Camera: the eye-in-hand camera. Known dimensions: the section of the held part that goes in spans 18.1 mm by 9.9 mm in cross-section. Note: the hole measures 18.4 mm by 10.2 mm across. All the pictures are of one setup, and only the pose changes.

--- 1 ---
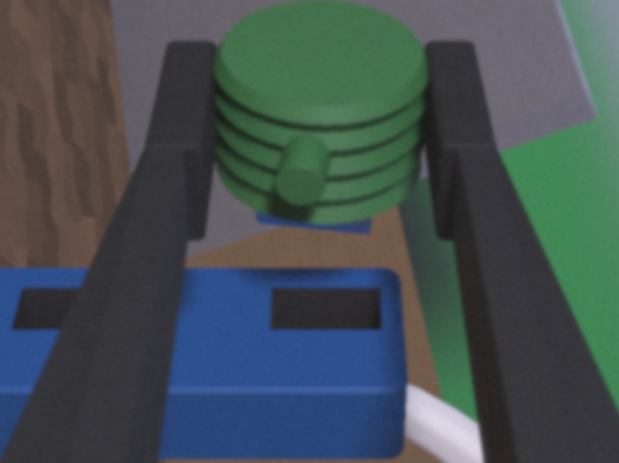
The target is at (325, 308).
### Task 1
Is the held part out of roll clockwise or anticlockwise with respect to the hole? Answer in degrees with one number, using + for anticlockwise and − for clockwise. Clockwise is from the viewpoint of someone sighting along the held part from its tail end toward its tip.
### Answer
-7.4
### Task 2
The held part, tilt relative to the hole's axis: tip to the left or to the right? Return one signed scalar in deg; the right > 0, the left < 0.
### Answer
-1.5
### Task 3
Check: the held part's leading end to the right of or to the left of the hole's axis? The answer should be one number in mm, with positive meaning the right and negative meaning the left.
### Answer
-1.4
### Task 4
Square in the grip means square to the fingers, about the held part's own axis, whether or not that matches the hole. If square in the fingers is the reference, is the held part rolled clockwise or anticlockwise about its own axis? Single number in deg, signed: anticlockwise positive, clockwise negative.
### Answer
-7.4
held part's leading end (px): (317, 210)
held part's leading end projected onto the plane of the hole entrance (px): (317, 296)
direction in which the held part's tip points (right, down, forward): [-0.03, 0.82, 0.57]

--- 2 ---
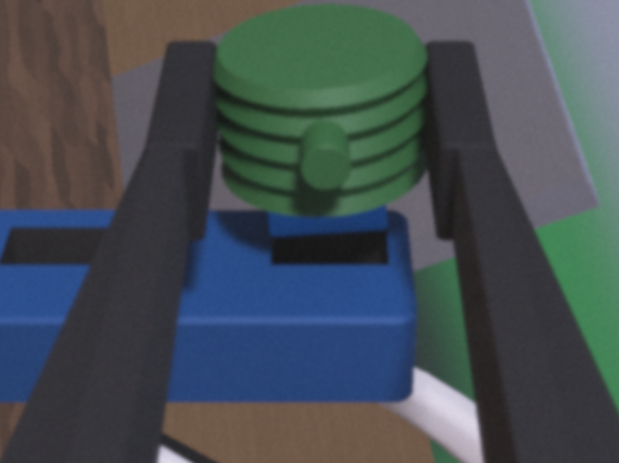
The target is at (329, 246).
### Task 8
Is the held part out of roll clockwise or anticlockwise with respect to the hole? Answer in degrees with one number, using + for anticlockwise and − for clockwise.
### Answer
2.1
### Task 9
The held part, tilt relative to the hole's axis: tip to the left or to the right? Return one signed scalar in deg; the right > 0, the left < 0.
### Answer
3.0
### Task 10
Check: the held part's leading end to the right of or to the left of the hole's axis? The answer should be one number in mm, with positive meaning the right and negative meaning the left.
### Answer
-0.4
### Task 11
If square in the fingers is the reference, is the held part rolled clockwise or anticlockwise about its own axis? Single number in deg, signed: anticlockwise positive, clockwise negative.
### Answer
2.0
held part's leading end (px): (327, 217)
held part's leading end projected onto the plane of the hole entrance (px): (327, 236)
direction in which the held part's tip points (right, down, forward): [0.05, 0.88, 0.47]

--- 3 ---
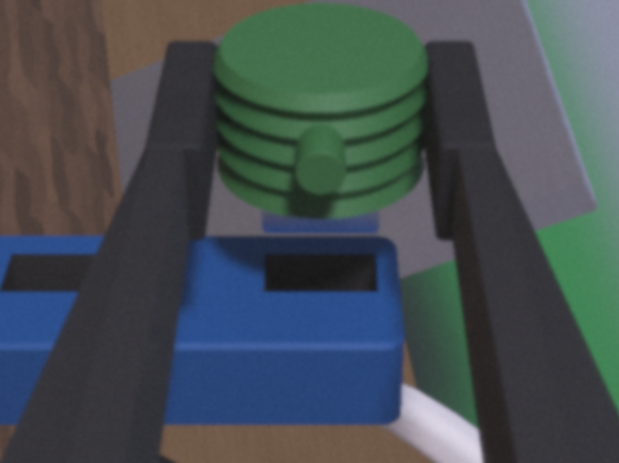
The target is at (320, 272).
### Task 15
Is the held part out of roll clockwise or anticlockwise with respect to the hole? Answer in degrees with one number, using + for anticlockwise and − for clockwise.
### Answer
0.0
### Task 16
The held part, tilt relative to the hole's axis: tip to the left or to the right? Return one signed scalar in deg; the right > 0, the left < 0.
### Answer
0.0
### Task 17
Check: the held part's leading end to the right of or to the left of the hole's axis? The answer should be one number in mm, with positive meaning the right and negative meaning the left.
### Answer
0.0
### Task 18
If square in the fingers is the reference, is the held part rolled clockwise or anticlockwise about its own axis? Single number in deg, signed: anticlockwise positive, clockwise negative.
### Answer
0.0
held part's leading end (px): (320, 215)
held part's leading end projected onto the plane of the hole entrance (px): (320, 272)
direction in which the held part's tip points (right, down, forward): [0.00, 0.87, 0.50]

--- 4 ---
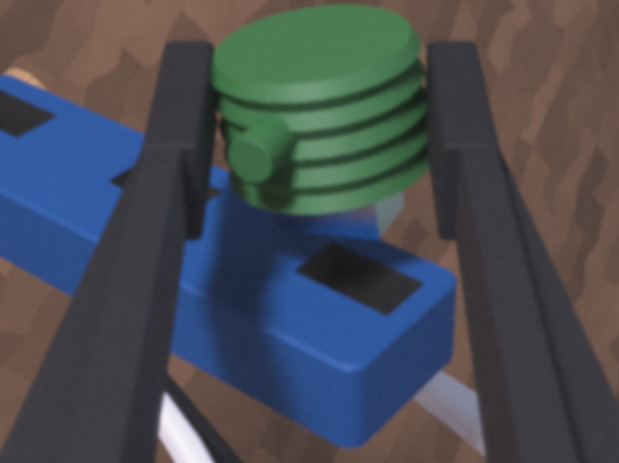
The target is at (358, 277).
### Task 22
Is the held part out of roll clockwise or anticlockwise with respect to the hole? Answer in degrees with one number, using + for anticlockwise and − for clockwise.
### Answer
12.6
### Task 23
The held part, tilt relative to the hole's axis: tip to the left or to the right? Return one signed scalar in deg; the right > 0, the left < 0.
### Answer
7.8
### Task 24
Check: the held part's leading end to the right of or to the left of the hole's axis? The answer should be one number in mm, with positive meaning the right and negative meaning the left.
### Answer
-2.9
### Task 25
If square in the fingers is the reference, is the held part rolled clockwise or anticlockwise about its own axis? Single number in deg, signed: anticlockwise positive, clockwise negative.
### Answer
-25.9
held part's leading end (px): (340, 218)
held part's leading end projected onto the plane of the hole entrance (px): (340, 261)
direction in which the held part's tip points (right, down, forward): [0.14, 0.90, 0.42]

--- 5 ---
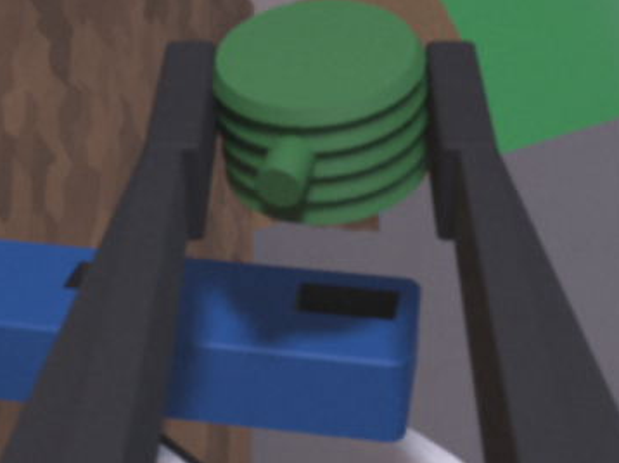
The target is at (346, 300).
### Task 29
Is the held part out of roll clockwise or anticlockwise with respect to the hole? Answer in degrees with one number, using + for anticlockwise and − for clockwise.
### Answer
-6.7
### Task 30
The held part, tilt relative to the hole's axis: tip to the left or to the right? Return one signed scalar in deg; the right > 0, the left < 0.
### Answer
5.7
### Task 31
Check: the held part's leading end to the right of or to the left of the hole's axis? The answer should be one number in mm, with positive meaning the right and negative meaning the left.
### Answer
-2.8
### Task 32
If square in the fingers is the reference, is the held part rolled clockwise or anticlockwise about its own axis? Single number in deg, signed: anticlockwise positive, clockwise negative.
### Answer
-15.1
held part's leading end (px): (332, 209)
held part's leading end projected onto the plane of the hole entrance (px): (328, 352)
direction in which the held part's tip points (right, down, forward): [0.09, 0.81, 0.57]

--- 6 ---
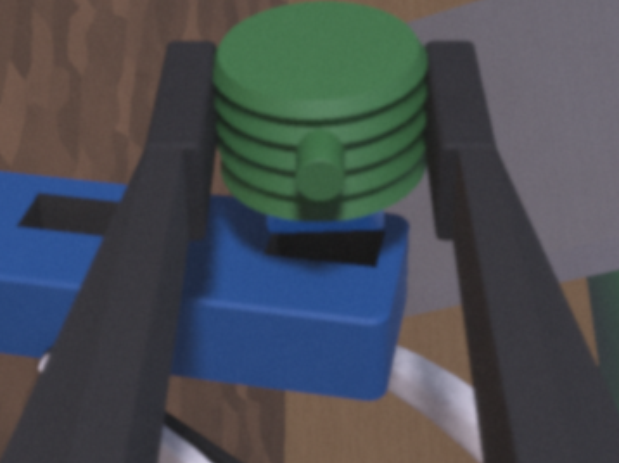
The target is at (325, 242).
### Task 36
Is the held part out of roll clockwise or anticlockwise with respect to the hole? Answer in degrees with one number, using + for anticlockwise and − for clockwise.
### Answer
10.7
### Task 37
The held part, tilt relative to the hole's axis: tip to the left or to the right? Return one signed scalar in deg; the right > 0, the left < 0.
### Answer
2.1
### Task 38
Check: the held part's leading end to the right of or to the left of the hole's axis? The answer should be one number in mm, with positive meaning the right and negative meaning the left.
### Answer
0.1
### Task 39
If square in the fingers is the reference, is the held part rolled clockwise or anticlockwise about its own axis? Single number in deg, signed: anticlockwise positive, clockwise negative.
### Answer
0.0
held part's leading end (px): (326, 212)
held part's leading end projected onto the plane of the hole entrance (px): (326, 248)
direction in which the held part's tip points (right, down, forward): [0.04, 0.84, 0.53]

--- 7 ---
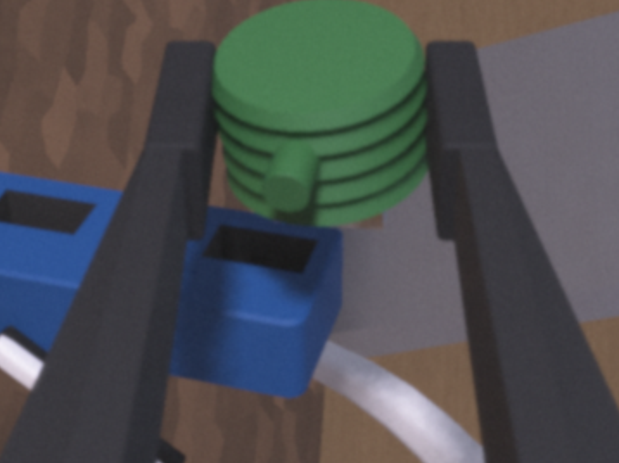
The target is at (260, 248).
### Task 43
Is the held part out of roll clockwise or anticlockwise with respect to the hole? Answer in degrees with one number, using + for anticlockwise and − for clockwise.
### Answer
2.7
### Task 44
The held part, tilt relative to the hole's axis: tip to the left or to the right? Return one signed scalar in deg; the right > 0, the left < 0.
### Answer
6.1
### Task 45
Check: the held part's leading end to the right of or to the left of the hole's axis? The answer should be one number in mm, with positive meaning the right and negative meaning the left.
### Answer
12.5
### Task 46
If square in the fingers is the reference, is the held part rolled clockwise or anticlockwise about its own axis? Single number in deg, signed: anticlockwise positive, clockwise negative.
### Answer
-12.5
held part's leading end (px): (334, 206)
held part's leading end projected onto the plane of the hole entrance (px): (333, 290)
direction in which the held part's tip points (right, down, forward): [0.10, 0.79, 0.60]

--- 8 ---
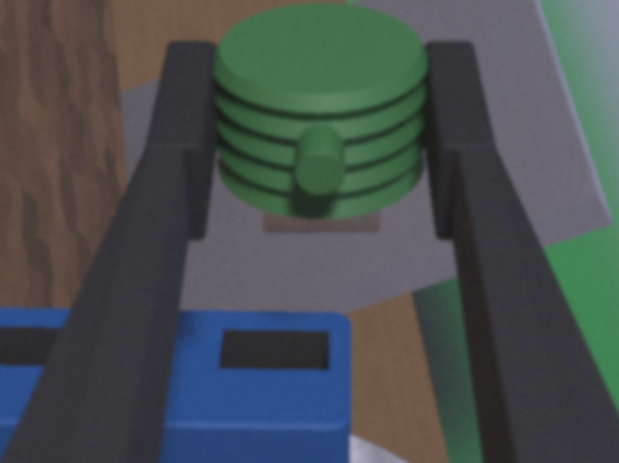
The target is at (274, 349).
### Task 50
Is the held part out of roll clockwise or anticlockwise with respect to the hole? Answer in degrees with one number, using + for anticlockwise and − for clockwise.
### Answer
1.2
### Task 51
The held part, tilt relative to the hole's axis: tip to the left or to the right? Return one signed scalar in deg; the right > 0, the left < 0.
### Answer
0.5
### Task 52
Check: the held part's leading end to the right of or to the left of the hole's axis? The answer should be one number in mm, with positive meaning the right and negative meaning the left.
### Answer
7.9
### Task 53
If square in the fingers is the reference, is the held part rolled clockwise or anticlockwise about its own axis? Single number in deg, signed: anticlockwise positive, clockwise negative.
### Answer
0.0
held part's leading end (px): (321, 215)
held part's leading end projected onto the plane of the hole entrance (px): (321, 348)
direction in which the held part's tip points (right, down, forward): [0.01, 0.87, 0.50]
